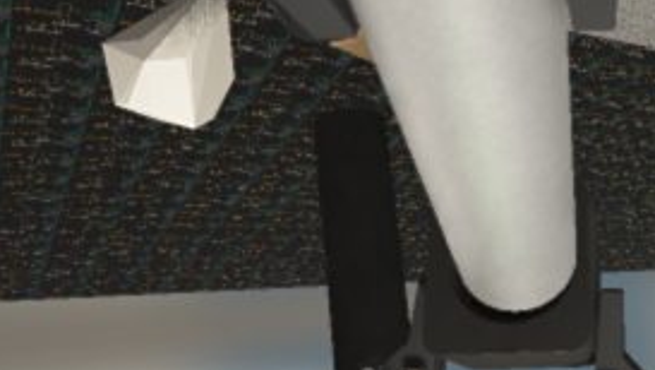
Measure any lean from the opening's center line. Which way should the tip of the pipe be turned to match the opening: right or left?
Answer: Right
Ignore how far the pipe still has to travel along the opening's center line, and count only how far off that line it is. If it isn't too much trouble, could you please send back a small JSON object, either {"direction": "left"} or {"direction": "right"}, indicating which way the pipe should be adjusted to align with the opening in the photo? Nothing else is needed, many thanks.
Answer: {"direction": "left"}
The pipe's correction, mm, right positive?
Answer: -4 mm
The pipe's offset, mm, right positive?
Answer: 4 mm
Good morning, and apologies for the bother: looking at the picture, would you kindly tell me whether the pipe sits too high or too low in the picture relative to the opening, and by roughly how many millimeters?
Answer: Too low, by 2 mm
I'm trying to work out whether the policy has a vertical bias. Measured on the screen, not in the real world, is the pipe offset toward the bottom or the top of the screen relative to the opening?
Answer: Bottom
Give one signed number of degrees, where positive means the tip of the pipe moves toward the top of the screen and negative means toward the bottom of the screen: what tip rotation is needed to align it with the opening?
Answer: 9.5
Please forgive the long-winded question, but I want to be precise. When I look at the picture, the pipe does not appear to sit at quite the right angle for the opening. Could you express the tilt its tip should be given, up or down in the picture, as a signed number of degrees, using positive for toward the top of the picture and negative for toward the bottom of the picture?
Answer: +9.5°
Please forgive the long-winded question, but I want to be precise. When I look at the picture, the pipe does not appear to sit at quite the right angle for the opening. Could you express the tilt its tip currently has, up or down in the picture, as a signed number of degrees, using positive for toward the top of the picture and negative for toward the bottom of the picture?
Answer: -9.5°
